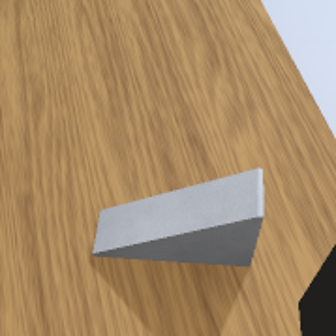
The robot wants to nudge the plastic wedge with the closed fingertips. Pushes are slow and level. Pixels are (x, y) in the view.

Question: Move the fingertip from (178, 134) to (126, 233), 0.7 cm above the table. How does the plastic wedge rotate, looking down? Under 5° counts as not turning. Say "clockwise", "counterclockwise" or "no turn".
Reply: counterclockwise
